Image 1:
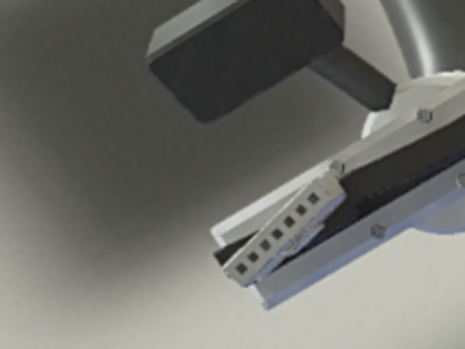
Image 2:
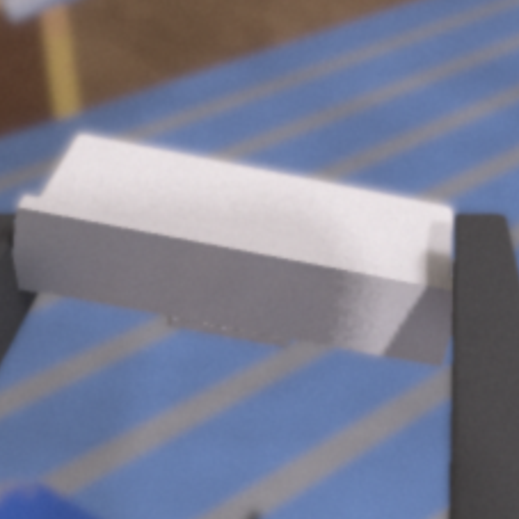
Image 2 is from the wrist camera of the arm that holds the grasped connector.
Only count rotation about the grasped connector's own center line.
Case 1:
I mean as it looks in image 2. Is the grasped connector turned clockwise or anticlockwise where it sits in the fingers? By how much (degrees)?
12.8° clockwise
